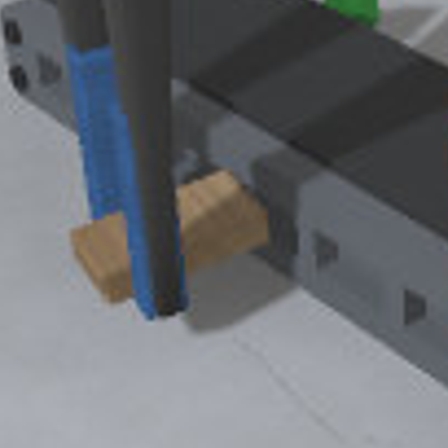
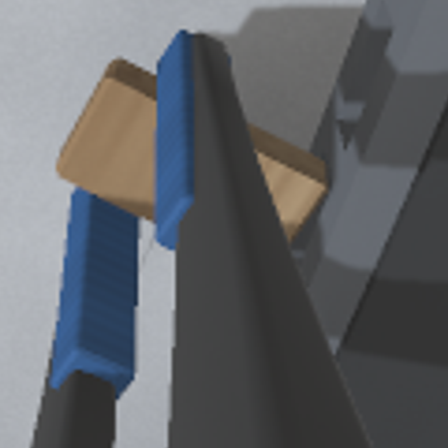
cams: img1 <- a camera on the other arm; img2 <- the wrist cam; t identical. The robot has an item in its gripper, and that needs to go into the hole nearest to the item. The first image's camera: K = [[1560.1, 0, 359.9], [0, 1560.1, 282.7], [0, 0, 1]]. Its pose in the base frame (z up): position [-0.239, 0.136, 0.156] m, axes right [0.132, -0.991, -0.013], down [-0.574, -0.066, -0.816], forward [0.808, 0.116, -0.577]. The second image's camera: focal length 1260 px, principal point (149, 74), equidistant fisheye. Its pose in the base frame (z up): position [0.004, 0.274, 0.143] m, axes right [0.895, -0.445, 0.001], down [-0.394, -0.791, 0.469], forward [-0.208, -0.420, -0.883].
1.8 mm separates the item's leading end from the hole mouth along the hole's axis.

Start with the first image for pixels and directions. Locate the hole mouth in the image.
(266, 217)
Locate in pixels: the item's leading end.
(251, 203)
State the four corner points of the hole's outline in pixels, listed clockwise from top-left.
(234, 177), (297, 217), (298, 258), (236, 217)
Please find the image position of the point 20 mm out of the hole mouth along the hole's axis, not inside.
(170, 261)
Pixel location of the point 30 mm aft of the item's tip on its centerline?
(87, 268)
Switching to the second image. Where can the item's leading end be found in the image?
(299, 221)
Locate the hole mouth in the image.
(306, 221)
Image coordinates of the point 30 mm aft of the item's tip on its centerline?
(83, 114)
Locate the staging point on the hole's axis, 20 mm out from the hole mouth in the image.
(154, 187)
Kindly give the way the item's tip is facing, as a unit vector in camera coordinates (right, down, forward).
[0.89, 0.45, 0.12]
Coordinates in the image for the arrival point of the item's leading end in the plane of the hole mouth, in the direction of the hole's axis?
(312, 224)
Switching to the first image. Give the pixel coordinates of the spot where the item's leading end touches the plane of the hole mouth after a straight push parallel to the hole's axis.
(259, 199)
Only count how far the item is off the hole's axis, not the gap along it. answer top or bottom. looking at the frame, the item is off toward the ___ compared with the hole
top
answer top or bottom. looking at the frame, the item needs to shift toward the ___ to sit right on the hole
bottom
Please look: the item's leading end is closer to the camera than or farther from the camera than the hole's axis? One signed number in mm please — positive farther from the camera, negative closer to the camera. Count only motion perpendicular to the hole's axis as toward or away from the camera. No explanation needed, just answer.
-0.6
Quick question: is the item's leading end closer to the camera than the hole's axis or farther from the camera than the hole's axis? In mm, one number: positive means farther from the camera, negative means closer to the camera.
-0.6
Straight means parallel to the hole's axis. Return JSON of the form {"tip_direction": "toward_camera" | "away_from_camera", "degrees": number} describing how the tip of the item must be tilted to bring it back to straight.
{"tip_direction": "away_from_camera", "degrees": 13}
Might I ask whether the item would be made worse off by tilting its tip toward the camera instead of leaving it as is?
Yes
